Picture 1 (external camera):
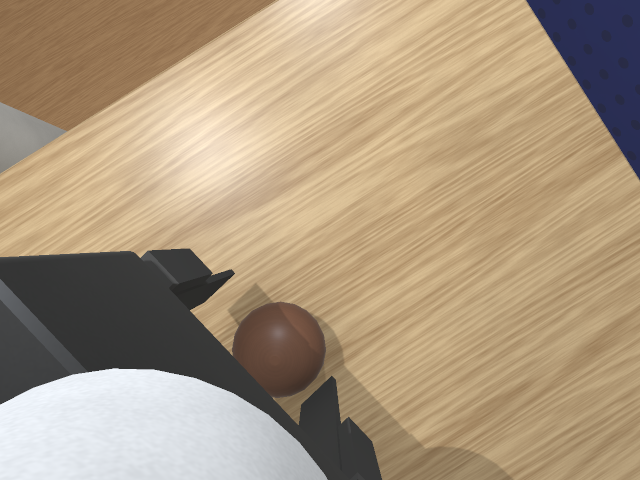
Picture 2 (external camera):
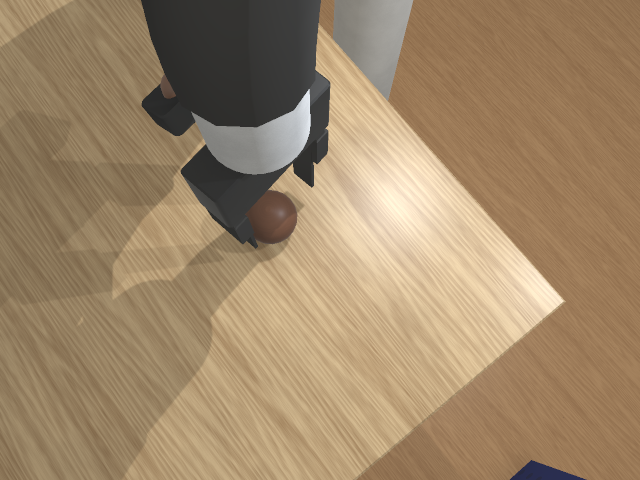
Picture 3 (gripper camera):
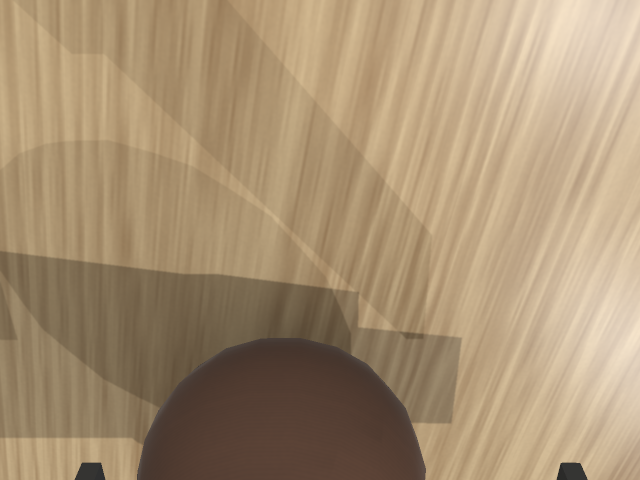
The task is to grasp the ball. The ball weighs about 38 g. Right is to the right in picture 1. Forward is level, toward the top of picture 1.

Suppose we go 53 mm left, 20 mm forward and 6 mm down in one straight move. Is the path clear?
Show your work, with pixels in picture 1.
Path of the gripper's tip: [268, 338] to [171, 299]
Height above the table: 29 mm to 23 mm
After 6 mm, a finger hits the ball at [304, 388].
Answer: No.
